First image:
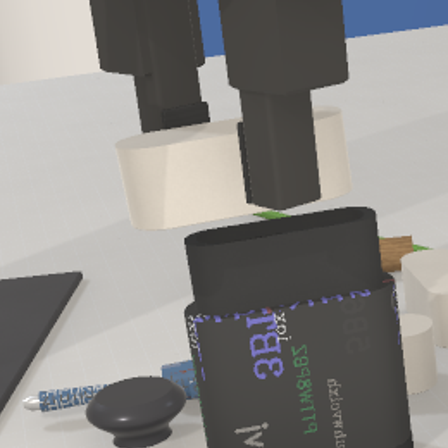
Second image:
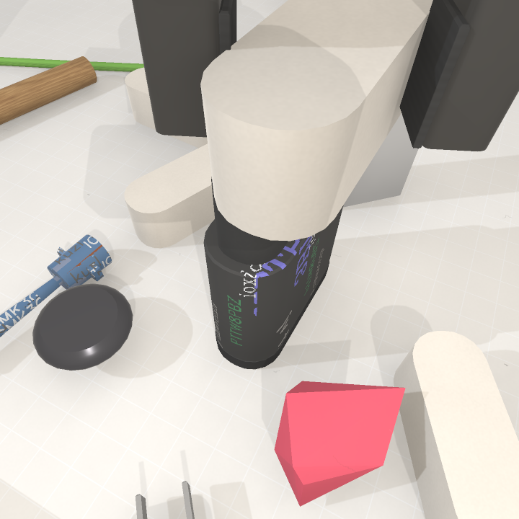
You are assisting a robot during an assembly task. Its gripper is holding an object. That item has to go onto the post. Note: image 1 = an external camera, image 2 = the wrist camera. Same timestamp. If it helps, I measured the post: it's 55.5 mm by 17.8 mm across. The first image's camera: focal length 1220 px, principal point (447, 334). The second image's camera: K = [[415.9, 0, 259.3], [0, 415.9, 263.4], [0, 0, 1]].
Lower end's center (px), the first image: (243, 205)
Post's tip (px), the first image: (281, 225)
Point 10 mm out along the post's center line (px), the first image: (276, 191)
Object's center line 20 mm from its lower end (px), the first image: (231, 133)
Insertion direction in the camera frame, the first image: [0.09, 0.93, 0.36]
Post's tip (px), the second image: (291, 133)
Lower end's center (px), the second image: (322, 136)
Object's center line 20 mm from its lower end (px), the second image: (337, 35)
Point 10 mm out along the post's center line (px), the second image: (294, 96)
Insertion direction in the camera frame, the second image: [-0.02, 0.60, 0.80]
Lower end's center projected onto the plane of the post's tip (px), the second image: (316, 175)
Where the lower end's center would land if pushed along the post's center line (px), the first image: (249, 242)
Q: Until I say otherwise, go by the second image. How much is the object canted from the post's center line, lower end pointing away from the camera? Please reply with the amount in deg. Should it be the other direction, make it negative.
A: 1
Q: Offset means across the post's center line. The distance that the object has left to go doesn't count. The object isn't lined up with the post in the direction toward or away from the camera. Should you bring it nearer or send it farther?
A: Farther
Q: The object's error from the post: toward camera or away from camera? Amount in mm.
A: Toward camera, 15 mm.
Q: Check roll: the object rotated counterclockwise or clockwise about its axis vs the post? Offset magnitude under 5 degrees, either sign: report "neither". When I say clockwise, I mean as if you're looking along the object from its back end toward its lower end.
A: neither
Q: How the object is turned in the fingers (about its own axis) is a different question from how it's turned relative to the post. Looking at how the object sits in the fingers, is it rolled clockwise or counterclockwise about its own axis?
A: Clockwise
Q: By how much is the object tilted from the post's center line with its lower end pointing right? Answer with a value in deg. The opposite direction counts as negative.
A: 1
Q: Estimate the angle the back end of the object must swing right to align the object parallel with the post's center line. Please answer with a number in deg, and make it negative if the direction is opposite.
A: 1
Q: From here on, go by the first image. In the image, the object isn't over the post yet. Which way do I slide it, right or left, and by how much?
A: Right, 9 mm
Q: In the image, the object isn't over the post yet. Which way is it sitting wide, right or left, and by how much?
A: Left, 9 mm
